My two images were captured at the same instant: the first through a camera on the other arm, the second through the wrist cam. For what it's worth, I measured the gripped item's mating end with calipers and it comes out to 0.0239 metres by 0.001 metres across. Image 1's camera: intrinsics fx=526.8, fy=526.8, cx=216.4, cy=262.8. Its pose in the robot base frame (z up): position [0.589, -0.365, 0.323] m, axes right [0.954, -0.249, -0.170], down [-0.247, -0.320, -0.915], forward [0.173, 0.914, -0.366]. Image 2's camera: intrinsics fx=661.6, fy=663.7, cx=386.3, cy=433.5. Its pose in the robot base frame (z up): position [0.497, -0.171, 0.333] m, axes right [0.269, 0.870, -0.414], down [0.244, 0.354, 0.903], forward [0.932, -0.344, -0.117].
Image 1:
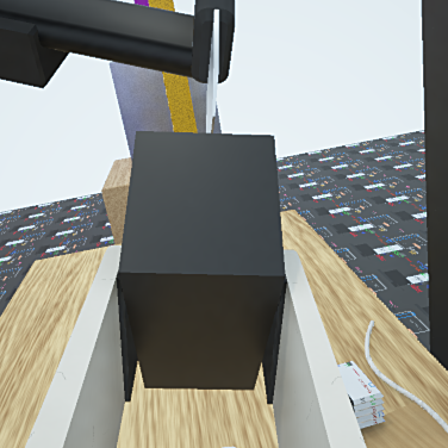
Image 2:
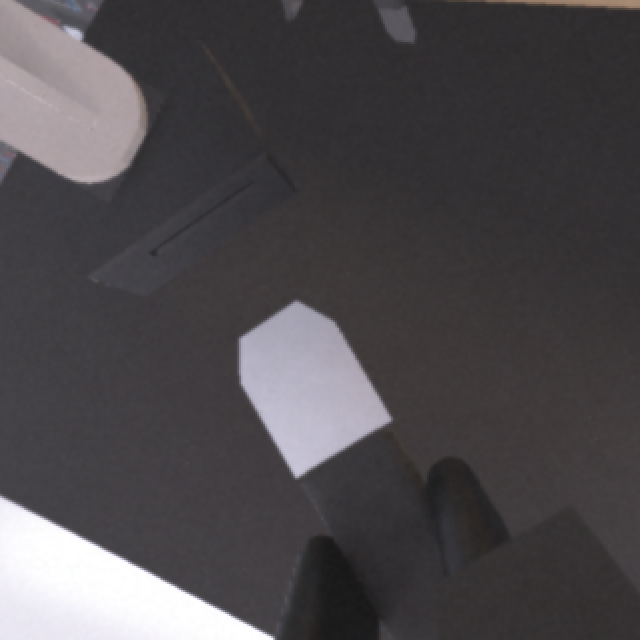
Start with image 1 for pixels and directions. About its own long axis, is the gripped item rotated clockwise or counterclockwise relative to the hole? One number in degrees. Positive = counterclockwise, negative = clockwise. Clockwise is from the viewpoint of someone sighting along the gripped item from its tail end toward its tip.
3
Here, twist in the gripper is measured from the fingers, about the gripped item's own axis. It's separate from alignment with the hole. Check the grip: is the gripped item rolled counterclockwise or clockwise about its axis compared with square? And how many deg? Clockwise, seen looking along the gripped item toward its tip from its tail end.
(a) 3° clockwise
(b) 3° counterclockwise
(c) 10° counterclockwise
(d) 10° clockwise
b
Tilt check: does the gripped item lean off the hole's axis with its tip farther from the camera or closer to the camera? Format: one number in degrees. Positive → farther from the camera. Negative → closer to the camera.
0
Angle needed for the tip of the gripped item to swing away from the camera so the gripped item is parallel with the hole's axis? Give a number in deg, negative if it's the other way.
0
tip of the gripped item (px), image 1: (211, 141)
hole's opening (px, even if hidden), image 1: (181, 224)
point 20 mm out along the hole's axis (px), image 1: (185, 152)
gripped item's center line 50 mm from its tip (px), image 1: (213, 11)
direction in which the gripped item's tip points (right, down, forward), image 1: [0.00, 0.84, -0.54]
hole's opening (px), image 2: (204, 219)
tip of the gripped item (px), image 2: (268, 320)
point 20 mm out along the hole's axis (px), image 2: (254, 302)
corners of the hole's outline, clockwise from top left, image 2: (154, 251), (252, 183), (255, 186), (158, 254)
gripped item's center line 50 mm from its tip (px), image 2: (388, 526)
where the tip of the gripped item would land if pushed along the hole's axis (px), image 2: (213, 228)
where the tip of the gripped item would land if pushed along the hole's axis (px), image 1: (209, 223)
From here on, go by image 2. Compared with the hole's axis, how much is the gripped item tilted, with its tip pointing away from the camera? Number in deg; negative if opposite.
0
